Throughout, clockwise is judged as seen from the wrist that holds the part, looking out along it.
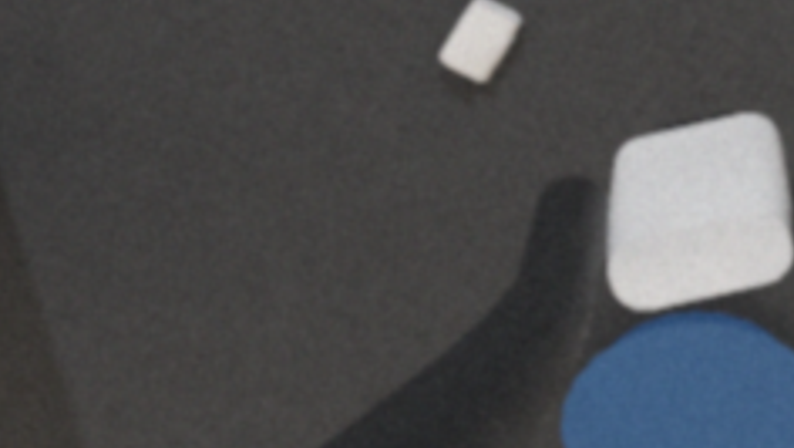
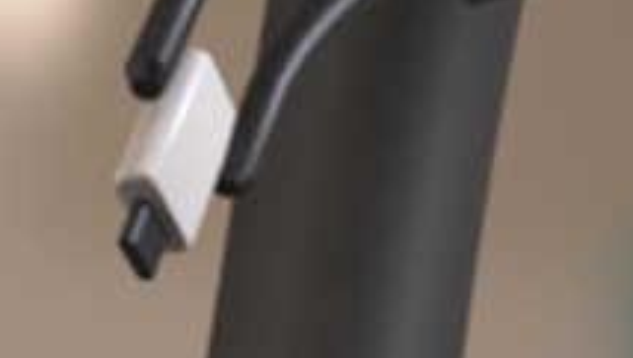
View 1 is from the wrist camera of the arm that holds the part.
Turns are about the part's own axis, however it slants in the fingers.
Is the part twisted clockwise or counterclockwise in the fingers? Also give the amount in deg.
Counterclockwise, 13 degrees
